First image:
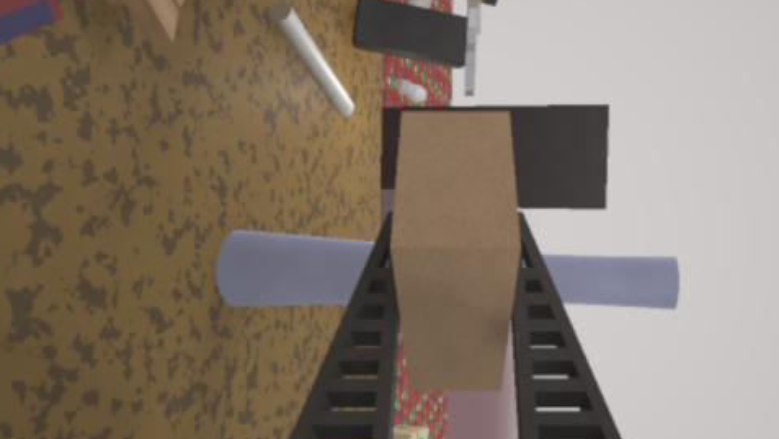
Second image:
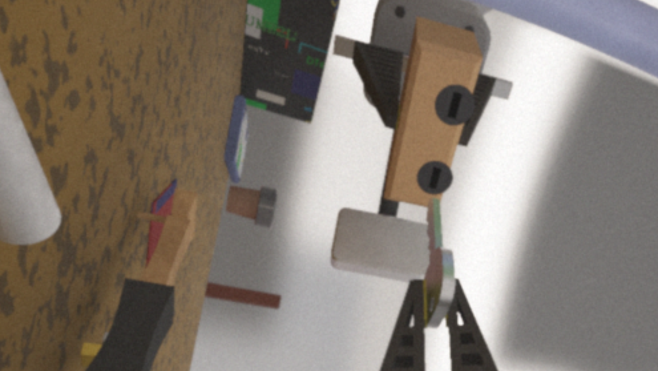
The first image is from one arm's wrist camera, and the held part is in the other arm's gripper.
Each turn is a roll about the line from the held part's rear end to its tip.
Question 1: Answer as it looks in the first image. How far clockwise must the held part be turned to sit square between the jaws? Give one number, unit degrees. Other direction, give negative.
19
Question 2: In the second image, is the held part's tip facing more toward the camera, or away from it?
away
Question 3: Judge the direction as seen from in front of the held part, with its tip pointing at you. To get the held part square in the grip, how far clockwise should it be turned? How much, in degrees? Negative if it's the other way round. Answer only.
19
